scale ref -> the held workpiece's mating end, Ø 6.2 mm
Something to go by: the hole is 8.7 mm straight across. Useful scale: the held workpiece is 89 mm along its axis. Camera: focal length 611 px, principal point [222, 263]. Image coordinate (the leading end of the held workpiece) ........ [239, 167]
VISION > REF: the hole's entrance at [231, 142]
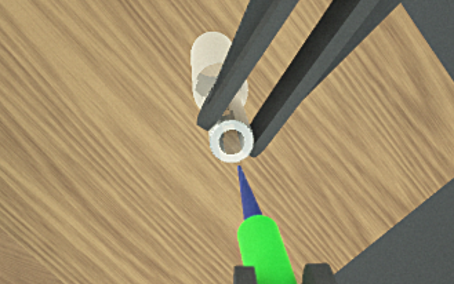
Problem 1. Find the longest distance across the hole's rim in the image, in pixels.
26
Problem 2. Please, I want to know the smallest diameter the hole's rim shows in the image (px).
25
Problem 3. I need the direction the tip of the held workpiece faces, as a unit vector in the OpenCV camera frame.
[-0.08, -0.52, 0.85]
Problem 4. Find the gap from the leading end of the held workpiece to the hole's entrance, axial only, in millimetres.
11.5
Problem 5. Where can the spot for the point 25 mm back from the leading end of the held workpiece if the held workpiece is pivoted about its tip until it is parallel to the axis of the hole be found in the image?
[245, 197]
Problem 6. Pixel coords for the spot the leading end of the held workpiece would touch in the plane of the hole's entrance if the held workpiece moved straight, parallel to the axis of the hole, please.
[236, 155]
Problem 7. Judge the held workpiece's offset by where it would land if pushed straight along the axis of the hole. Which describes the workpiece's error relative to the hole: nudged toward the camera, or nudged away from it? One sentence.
It's nudged away from the camera.
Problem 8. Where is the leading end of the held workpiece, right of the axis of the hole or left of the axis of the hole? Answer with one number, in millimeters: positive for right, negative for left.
+0.6
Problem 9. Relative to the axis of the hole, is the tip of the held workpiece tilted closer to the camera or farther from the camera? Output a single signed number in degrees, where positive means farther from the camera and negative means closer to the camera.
-3
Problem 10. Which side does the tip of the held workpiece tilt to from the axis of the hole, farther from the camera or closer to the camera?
closer
